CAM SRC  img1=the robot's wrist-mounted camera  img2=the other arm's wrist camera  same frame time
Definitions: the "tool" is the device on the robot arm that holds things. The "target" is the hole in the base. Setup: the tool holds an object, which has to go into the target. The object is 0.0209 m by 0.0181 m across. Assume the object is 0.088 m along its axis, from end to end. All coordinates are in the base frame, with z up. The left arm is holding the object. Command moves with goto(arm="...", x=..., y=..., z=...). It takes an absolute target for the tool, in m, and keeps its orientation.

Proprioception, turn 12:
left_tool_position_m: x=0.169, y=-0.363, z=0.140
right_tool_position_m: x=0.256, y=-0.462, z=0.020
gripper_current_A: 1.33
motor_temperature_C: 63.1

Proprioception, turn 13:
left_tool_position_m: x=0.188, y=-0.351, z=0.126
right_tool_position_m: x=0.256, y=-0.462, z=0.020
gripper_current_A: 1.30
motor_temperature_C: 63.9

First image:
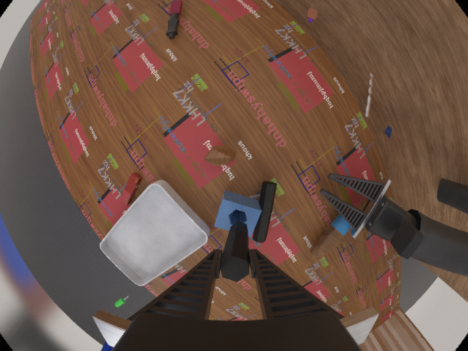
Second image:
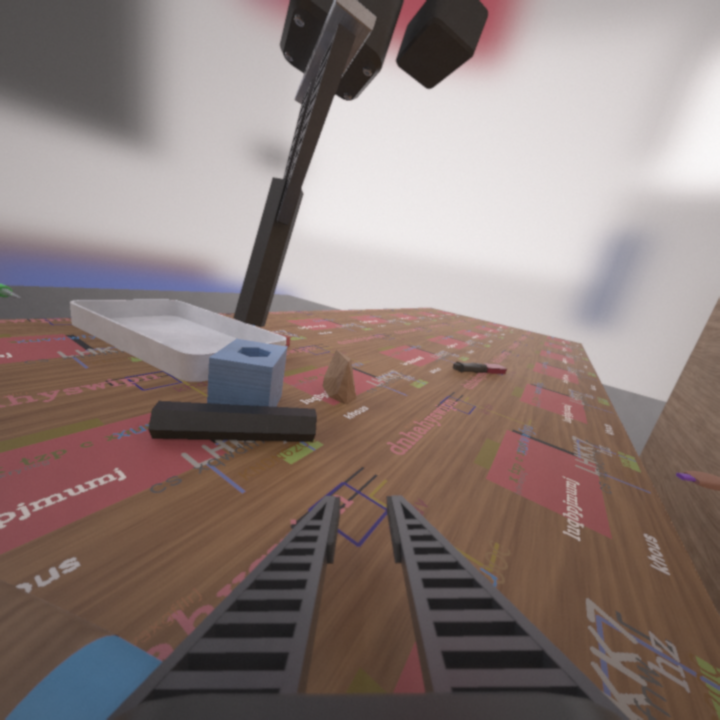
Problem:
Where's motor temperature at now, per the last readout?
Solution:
63.9 C
